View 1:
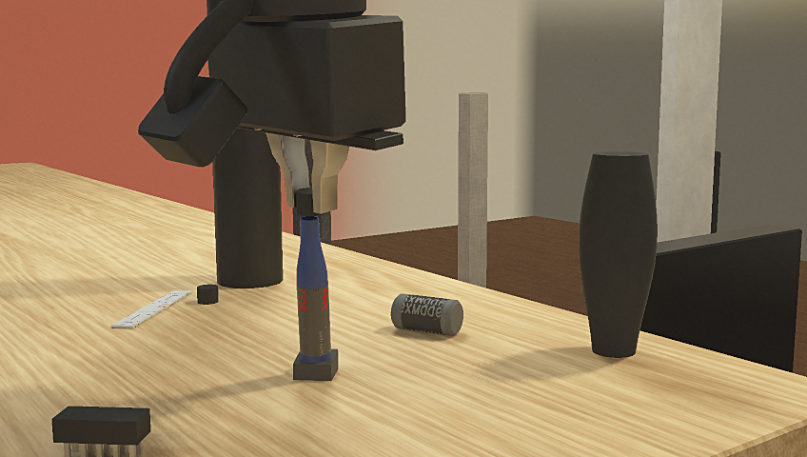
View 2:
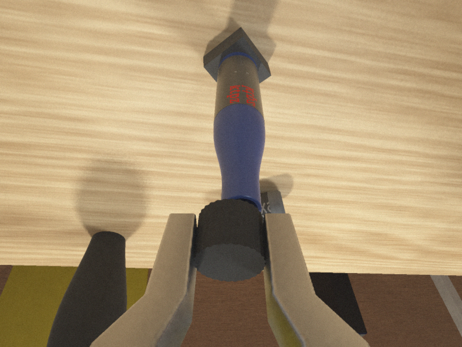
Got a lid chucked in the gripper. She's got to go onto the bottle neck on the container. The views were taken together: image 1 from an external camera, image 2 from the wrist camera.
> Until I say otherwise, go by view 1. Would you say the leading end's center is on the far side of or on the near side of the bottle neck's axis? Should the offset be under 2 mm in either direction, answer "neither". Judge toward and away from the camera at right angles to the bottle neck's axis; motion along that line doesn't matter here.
Near side
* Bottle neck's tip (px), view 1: (309, 218)
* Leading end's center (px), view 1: (311, 212)
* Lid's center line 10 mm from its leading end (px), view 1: (311, 195)
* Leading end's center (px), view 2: (230, 219)
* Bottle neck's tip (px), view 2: (241, 209)
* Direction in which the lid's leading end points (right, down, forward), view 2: [0.02, -0.69, 0.73]
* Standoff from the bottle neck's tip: 4.0 mm
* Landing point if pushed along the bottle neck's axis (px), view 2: (230, 208)
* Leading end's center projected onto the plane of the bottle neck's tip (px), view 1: (311, 219)
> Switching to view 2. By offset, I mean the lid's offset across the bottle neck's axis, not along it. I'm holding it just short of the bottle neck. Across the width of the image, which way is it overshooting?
To the left.
